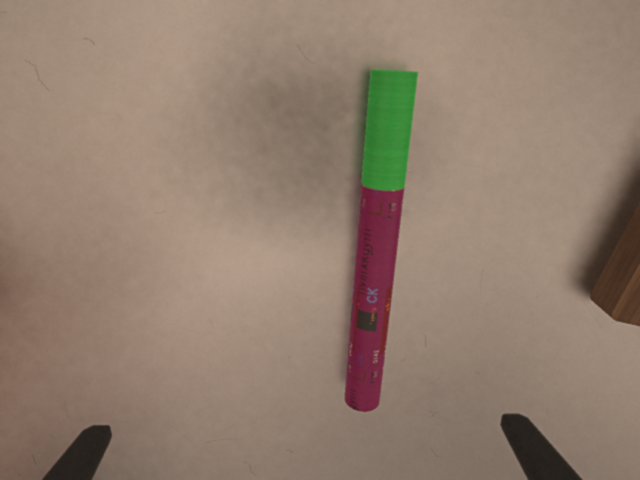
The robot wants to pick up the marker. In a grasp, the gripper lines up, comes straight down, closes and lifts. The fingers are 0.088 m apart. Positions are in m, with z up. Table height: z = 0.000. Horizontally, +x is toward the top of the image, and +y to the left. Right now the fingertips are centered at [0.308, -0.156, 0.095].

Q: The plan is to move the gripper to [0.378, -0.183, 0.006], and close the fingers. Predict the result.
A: It's held firmly, and lifts cleanly.

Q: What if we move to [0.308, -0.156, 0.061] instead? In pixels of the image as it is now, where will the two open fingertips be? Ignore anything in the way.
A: [155, 343] and [456, 337]

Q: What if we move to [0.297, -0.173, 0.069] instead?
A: [213, 389] and [519, 381]

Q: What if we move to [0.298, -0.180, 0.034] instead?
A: [249, 323] and [495, 317]

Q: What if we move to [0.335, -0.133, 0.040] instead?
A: [88, 230] and [374, 226]

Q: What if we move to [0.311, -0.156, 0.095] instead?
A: [108, 419] and [503, 408]

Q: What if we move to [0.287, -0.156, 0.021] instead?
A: [192, 329] and [419, 324]

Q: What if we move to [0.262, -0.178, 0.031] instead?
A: [251, 398] and [476, 392]
